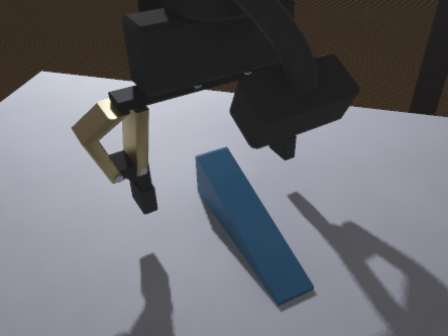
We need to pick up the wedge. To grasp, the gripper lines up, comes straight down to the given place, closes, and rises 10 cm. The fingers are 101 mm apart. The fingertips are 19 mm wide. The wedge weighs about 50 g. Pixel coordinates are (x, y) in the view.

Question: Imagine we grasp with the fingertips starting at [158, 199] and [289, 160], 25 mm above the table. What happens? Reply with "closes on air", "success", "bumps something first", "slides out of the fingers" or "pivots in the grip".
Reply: success
